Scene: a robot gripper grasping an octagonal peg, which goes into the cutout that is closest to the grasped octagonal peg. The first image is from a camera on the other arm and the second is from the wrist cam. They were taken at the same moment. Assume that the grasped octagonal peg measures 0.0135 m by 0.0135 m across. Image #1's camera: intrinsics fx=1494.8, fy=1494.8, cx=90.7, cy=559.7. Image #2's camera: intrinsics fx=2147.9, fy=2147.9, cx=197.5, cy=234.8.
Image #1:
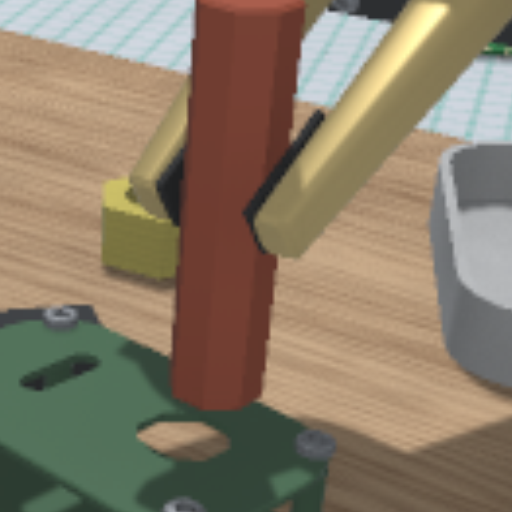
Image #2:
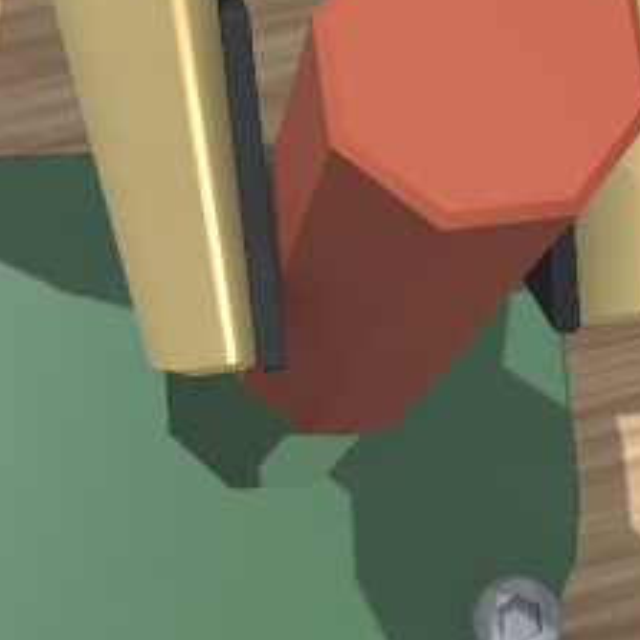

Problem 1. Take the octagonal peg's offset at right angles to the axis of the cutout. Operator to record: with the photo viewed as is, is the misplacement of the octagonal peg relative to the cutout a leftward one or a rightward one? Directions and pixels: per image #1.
Rightward
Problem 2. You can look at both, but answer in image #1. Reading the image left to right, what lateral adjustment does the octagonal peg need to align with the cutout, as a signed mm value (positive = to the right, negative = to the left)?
-4 mm
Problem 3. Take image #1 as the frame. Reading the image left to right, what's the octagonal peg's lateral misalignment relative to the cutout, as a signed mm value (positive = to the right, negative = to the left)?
+4 mm
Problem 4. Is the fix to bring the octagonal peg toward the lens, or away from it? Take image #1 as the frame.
Away from the lens, 1 mm.
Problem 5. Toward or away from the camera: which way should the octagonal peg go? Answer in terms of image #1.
Away from the camera
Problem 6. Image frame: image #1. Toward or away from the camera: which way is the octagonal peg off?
Toward the camera
